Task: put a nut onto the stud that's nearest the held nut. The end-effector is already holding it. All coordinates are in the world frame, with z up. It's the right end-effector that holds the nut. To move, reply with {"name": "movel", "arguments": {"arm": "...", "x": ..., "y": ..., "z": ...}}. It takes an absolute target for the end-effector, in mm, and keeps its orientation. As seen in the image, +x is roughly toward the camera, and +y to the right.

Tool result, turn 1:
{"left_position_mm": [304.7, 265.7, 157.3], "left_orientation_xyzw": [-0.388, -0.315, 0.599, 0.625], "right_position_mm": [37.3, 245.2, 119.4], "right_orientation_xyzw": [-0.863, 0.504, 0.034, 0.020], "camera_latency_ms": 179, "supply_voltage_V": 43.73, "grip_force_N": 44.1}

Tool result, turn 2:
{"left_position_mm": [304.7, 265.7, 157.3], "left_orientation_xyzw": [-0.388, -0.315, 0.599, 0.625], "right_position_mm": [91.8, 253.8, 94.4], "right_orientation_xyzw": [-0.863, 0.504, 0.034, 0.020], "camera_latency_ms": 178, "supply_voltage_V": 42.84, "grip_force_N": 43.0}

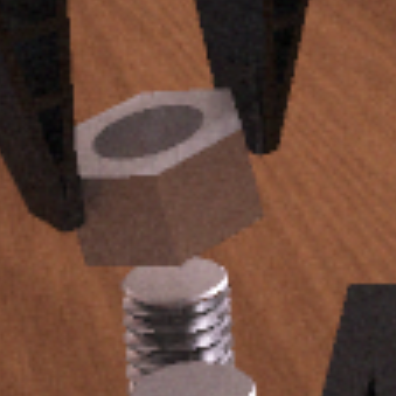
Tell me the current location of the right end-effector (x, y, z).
[91.8, 253.8, 94.4]

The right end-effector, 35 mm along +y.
{"name": "movel", "arguments": {"arm": "right", "x": 91.8, "y": 288.8, "z": 94.4}}

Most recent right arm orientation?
[-0.863, 0.504, 0.034, 0.020]
